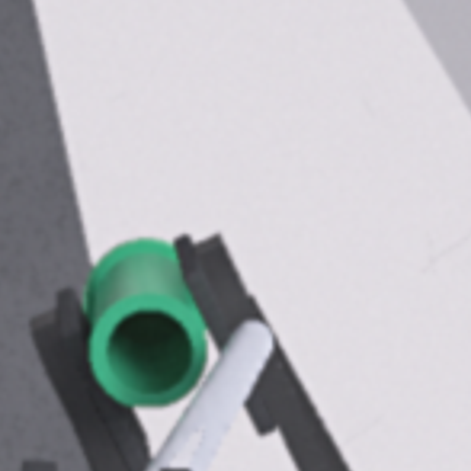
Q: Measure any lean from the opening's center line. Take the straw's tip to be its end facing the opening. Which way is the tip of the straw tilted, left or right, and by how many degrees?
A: Right, 9 degrees

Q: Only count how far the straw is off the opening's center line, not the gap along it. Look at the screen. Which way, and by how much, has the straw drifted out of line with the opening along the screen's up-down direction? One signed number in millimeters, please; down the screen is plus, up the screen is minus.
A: -1.7 mm

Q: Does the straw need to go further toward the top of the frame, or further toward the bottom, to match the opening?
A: Further toward the bottom

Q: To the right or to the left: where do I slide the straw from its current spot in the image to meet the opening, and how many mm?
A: To the left, 10.9 mm

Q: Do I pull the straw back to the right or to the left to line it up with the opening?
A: left

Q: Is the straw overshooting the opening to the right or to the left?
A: right
